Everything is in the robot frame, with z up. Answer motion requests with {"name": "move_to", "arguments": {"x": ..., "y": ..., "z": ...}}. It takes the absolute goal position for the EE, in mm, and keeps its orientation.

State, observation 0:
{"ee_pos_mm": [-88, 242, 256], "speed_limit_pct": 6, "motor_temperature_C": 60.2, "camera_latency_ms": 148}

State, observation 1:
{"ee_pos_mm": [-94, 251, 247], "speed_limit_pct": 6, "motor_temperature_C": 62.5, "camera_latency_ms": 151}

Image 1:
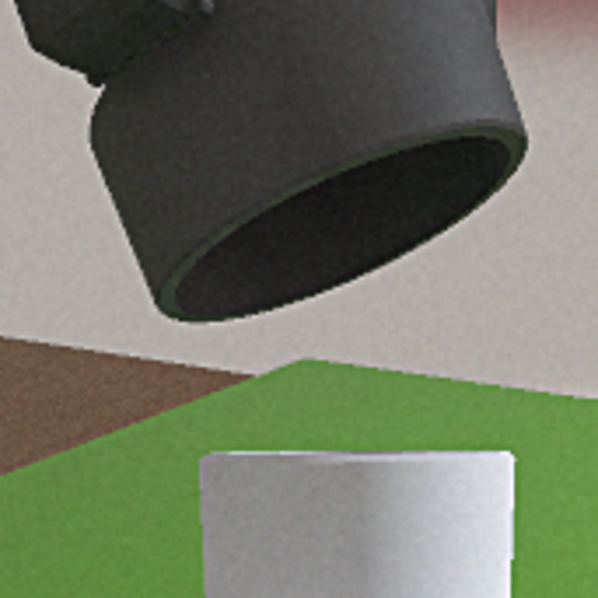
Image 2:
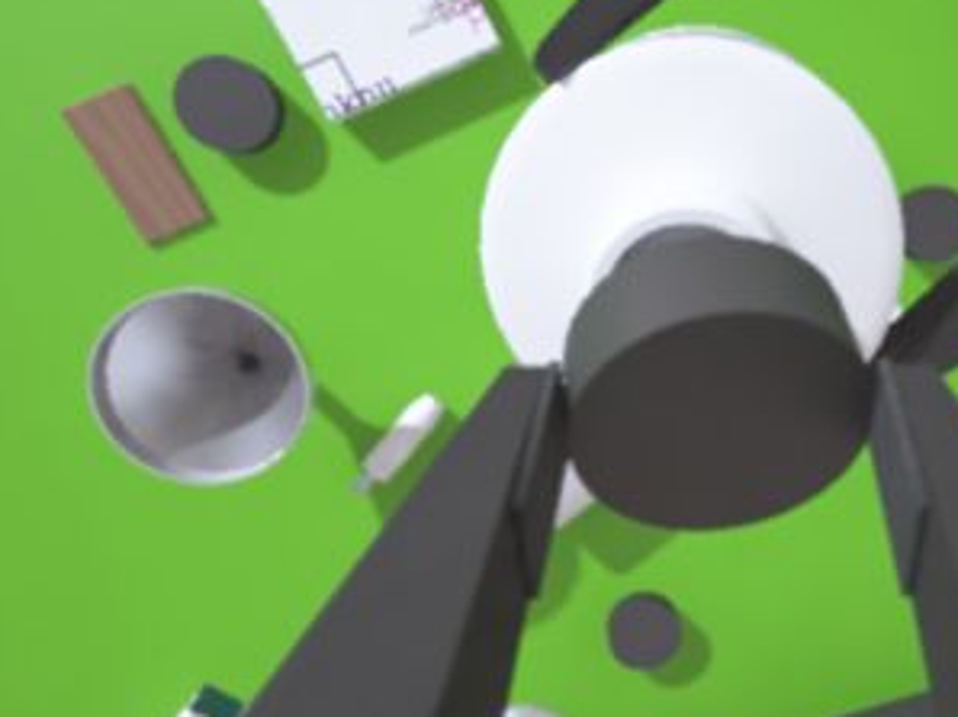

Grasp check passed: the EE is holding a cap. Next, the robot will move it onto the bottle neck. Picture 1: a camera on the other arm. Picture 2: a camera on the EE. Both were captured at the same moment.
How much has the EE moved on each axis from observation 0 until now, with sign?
[-6, 9, -9]
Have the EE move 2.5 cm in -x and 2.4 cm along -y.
{"name": "move_to", "arguments": {"x": -119, "y": 227, "z": 247}}
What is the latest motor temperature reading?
62.5 C
